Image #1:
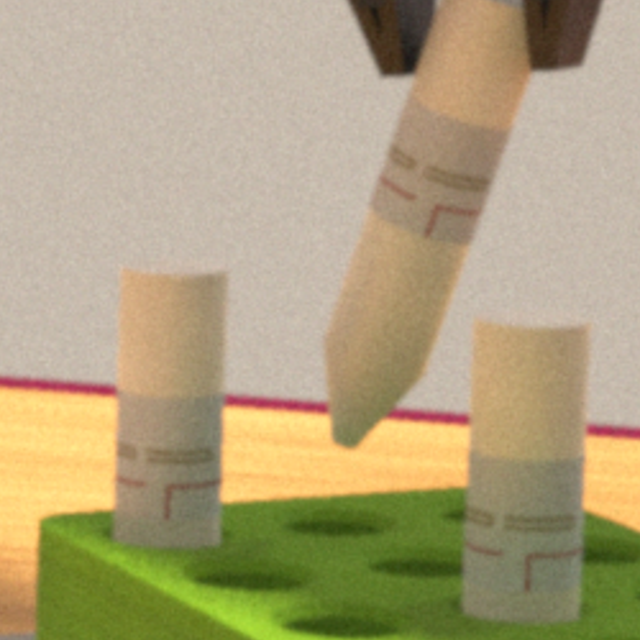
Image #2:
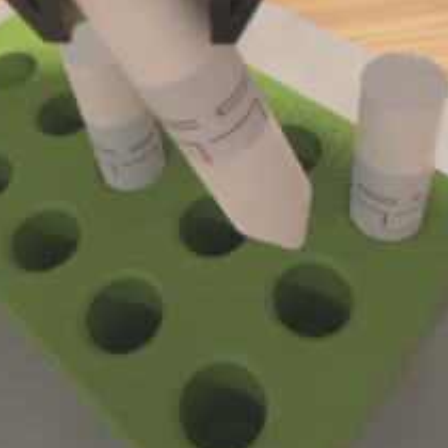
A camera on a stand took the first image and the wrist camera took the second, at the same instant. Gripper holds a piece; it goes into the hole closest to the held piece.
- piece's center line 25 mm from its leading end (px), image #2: (248, 165)

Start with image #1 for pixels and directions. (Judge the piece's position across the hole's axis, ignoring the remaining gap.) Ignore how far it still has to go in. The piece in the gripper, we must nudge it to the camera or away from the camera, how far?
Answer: Away from the camera, 5.6 mm.

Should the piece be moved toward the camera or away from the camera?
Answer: away from the camera
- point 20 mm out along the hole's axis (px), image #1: (336, 393)
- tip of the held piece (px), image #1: (343, 443)
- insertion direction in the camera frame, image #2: [0.10, 0.72, 0.69]
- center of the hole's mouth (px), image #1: (332, 522)

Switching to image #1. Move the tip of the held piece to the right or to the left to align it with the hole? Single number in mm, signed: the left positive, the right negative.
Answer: 1.3
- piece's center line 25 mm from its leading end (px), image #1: (396, 293)
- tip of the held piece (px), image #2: (294, 240)
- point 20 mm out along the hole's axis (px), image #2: (313, 243)
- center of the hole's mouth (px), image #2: (312, 294)
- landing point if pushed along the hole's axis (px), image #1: (340, 530)
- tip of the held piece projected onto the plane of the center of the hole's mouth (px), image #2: (295, 273)

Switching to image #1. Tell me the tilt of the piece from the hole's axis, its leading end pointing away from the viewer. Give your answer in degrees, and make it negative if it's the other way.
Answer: 8

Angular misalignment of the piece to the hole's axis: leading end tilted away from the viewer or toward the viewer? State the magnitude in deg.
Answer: 8° away

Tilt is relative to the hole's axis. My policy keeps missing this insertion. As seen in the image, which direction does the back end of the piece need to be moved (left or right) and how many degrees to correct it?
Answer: Left, 16 degrees

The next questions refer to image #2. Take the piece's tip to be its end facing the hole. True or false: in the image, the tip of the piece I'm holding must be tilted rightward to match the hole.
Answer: False
